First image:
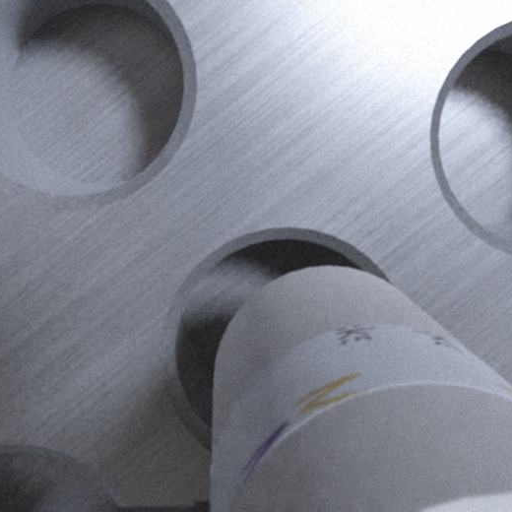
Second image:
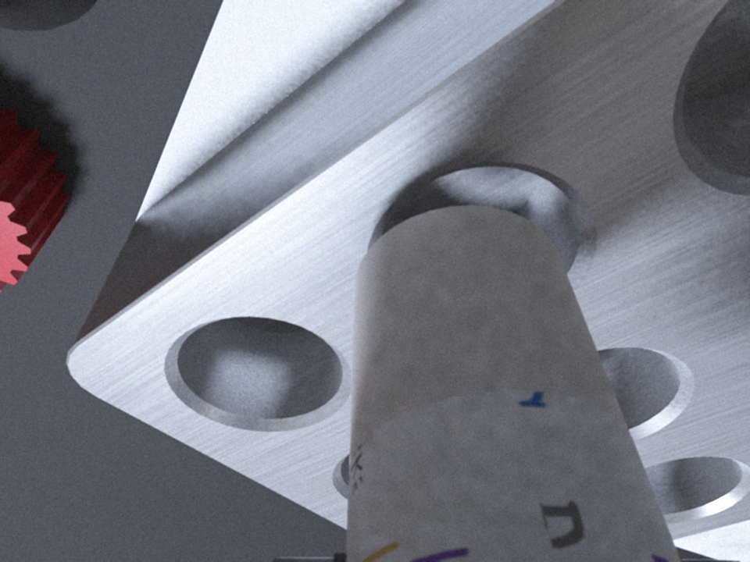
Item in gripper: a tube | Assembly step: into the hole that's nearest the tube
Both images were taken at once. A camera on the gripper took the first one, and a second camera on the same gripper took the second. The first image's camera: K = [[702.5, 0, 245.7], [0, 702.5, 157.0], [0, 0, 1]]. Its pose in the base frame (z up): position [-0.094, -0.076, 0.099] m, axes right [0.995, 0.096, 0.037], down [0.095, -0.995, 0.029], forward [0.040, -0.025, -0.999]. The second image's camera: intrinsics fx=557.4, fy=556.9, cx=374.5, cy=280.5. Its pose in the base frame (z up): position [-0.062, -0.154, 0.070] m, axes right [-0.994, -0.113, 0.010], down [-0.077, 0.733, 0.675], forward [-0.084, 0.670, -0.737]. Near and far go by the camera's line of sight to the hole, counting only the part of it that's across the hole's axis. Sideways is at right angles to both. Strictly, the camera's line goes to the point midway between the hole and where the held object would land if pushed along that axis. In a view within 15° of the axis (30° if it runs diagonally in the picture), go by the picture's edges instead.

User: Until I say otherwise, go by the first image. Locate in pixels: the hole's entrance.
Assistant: [286, 352]

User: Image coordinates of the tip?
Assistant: [326, 376]

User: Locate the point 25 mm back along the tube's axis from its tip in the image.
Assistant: [370, 475]

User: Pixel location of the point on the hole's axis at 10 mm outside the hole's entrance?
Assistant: [294, 378]

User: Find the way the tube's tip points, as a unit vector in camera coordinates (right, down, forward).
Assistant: [-0.04, -0.03, 1.00]

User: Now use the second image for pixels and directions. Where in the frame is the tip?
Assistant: [456, 285]

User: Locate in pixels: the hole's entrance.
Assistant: [479, 261]

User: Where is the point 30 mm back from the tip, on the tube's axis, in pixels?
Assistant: [493, 500]

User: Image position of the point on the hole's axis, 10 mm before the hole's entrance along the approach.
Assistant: [491, 311]

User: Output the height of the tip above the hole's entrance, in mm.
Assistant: 6.2 mm

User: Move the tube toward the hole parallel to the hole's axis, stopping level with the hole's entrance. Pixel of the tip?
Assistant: [450, 255]

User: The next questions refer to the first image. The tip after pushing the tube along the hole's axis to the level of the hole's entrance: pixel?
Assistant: [319, 360]

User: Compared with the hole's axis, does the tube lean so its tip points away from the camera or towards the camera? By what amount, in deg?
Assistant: 0°

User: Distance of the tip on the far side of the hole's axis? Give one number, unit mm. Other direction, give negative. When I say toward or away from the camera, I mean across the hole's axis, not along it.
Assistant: 2.5

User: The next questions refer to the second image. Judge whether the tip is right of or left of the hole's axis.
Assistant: left

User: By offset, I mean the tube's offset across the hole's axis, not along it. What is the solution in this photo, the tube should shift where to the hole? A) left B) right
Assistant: B
